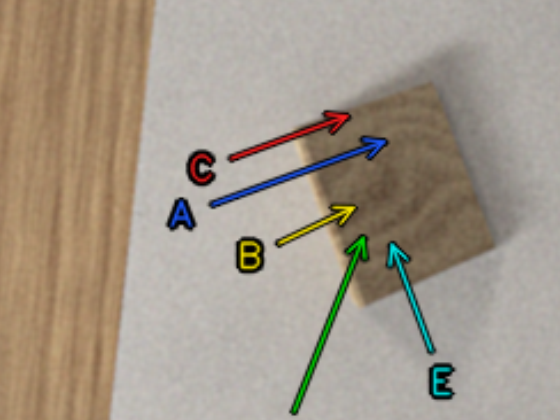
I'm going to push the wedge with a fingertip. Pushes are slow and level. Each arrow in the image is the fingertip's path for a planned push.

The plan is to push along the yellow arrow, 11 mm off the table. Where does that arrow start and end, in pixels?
From [278, 243] to [353, 207]

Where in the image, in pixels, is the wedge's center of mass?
[375, 197]

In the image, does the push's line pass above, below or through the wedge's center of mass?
Through it

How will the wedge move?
It slides along with almost no turn.
